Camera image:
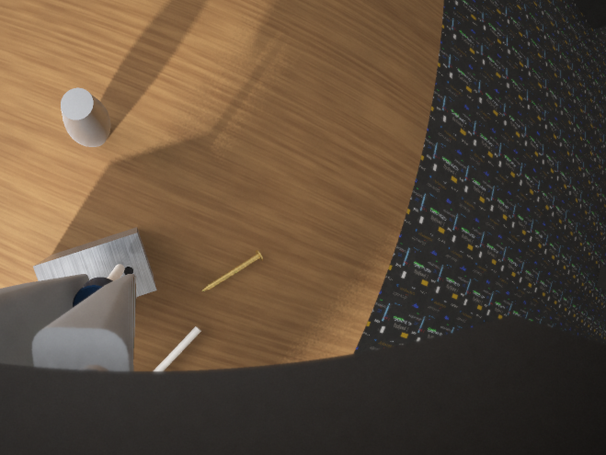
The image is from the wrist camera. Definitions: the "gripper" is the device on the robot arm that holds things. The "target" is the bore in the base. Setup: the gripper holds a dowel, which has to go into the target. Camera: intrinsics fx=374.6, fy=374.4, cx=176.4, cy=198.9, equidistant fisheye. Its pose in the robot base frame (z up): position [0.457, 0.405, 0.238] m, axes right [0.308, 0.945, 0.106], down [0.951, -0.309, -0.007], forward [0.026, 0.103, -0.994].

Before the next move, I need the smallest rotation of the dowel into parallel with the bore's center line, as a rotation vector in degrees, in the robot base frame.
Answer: [-5, 1, 0]
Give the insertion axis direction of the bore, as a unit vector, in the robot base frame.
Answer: [0.00, 0.00, -1.00]
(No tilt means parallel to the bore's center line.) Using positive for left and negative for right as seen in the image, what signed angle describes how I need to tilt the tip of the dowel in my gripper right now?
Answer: 4°
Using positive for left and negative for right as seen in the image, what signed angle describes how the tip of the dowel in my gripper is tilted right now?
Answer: -4°
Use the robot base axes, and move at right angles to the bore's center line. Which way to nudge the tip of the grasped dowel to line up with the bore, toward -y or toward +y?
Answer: +y
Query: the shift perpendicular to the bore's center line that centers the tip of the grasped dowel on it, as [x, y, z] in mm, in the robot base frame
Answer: [3.8, 3.3, 0.0]
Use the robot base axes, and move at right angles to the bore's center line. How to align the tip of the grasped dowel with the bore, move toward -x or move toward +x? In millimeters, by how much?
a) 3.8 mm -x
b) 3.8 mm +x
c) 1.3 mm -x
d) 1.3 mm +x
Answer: b
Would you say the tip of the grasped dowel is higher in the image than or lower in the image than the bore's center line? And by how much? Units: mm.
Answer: higher, 2.6 mm
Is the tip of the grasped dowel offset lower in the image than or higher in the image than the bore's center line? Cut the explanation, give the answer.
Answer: higher
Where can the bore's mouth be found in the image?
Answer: [128, 271]
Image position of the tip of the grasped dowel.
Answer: [119, 268]
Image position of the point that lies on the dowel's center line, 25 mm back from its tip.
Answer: [112, 279]
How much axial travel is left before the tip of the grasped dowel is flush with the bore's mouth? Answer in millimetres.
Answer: Unclear when looking along the axis: about 0 to 12 mm. A side view would help.
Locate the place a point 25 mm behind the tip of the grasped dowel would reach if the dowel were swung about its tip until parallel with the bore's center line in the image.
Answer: [117, 278]
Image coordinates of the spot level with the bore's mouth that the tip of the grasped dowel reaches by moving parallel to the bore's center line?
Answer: [120, 266]
